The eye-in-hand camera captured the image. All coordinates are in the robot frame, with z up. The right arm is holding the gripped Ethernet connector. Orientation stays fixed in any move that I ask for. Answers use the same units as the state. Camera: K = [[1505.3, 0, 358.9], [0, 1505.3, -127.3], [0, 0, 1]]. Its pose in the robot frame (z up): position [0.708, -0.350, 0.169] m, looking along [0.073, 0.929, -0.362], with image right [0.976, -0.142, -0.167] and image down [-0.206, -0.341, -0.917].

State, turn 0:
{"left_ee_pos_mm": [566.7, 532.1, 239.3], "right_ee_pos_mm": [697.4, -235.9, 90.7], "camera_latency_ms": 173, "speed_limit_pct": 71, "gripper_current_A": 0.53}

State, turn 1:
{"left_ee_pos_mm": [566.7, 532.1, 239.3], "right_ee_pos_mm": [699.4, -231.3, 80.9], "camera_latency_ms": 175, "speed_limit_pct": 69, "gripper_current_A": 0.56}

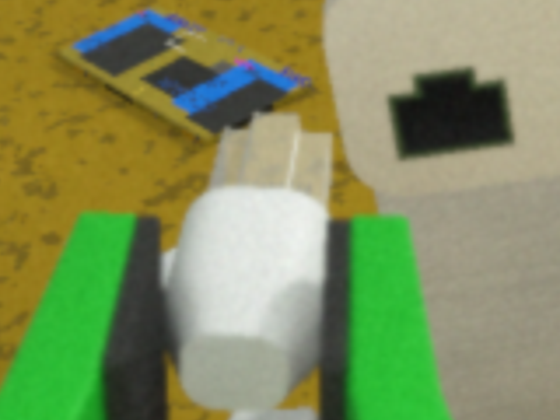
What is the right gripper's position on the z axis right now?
80.9
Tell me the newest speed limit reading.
69%
